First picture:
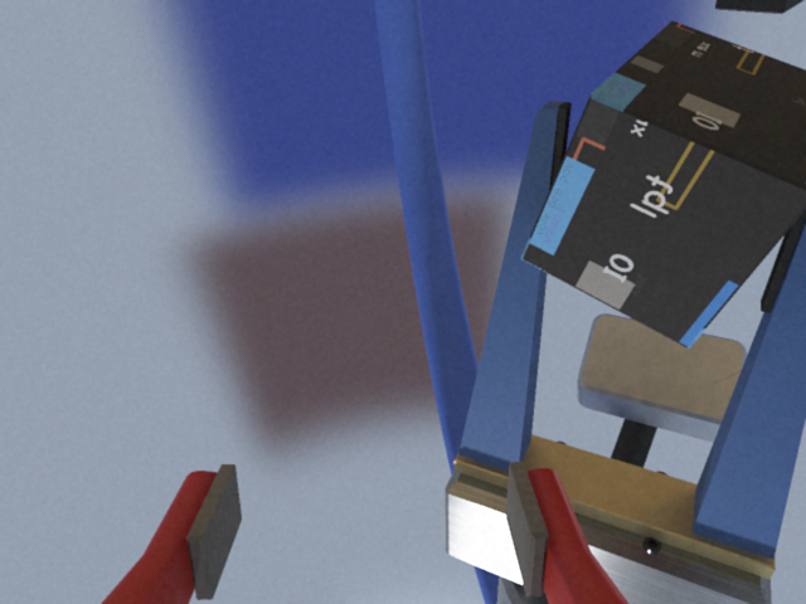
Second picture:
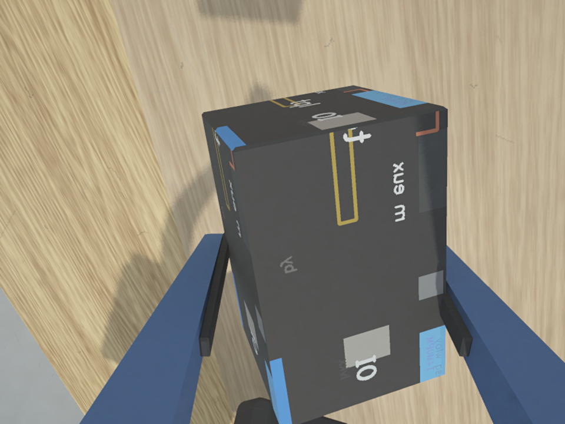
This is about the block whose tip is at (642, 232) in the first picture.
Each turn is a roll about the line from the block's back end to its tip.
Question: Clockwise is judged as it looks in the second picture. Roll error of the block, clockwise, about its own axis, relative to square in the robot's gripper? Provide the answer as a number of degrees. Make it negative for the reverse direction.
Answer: -17
